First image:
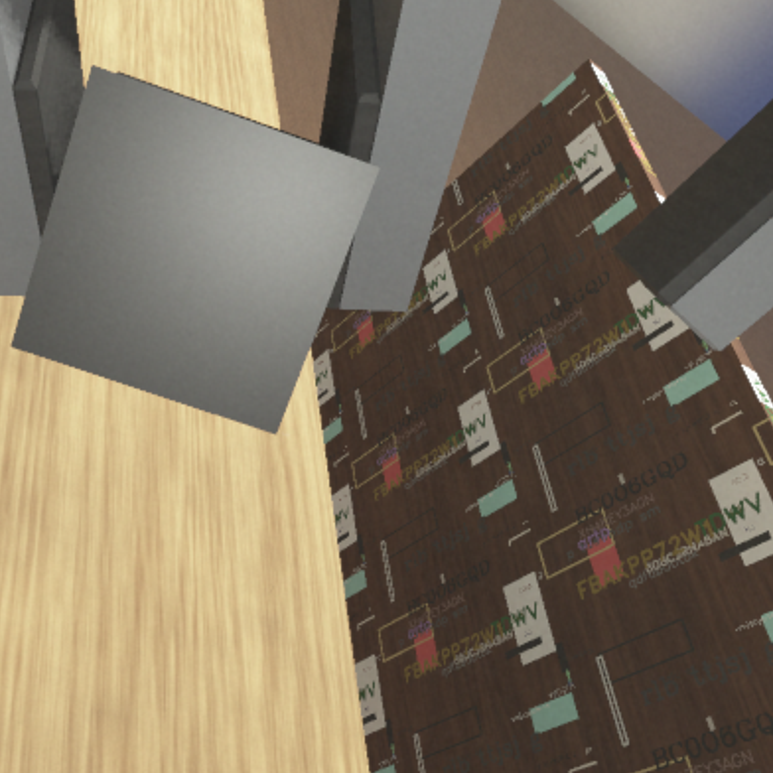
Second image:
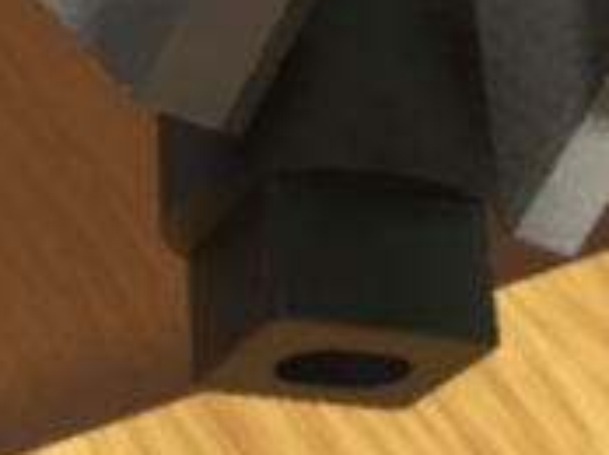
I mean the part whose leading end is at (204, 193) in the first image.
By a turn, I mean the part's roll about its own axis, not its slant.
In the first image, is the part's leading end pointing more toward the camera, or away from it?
away
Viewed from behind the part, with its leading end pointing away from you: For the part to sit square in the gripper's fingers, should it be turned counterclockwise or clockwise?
counterclockwise
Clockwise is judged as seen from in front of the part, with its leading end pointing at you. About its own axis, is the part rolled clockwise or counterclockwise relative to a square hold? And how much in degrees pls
17° counterclockwise
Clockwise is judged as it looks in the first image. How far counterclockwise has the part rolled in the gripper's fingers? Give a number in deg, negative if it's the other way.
-17
